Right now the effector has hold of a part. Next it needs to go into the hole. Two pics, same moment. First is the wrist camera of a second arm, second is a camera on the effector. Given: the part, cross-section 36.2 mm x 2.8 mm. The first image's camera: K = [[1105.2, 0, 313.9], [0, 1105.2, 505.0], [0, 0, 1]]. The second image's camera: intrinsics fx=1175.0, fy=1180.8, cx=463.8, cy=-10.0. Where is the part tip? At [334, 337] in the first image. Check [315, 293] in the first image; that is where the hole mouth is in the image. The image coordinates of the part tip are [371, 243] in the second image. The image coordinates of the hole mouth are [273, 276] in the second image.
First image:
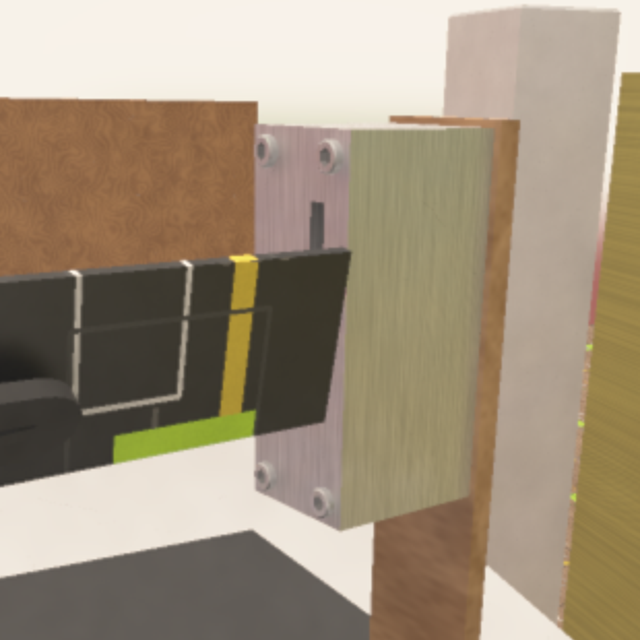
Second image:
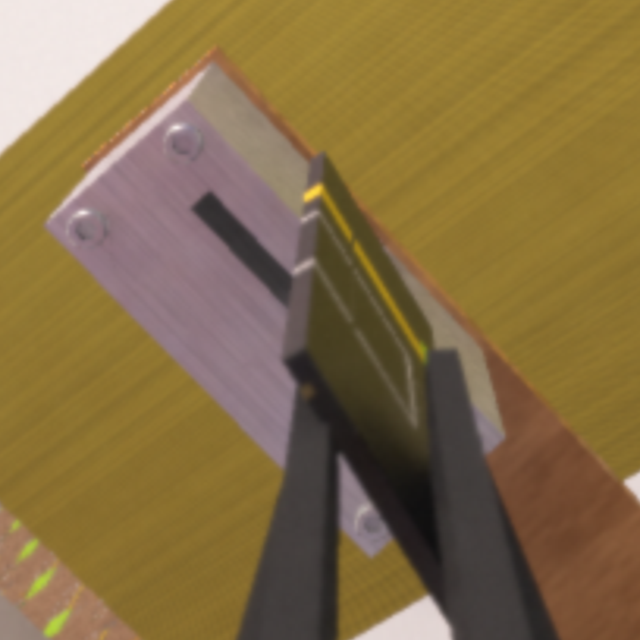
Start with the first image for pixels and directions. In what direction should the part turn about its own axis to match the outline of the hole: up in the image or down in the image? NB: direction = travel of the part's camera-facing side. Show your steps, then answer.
Across its tip, its midline runs from [321, 419] to [348, 249]
Matched to the hole, that would run from [332, 425] to [336, 245]
So it's rolled about 11° down in the image
So: Up
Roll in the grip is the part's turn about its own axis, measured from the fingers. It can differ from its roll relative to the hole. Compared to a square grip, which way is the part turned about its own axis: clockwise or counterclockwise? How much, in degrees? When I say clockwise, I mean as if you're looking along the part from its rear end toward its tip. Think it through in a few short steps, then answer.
Across its tip, its midline runs from [321, 419] to [348, 249]
Square in the fingers, that would run from [299, 394] to [373, 273]
So it's rolled about 27° counterclockwise
So: Counterclockwise, 27°
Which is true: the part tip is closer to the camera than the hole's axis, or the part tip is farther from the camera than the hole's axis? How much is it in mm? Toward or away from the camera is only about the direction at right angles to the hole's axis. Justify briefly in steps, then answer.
The first image: tip at [334, 337], hole at [315, 293]
The second image: tip at [371, 243], hole at [273, 276]
Let g be the gap along the axis, d the offset away from the first image's camera, and s the offset downward in the first image
s ≈ 9.4 mm
In the first image it looks -2.7 mm out along the axis: 0.8 g + 0.6 d - 0.01 s = -2.7
In the second image it looks -8.0 mm out along the axis: 0.33 g + 0.86 d + 0.37 s = -8.0
Solving: g = 9.5 mm, d = -17.0 mm
So: Closer, 17.0 mm
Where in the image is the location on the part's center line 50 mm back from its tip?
[108, 370]
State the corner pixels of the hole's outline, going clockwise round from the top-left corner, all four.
[310, 201], [324, 202], [320, 382], [307, 378]
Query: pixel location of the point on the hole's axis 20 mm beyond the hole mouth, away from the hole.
[238, 302]
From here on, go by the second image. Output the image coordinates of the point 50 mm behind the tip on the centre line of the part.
[377, 364]
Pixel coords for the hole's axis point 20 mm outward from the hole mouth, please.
[265, 318]
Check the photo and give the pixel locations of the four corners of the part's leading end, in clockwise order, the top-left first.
[310, 158], [324, 150], [431, 326], [417, 334]
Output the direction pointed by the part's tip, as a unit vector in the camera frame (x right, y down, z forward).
[-0.09, -0.10, 0.99]
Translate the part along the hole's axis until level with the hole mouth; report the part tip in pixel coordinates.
[370, 226]
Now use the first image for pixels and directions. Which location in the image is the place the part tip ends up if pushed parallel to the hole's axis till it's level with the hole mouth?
[371, 332]
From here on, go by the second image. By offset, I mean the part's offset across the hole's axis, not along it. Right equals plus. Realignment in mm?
-16.6 mm
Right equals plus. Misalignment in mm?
16.6 mm
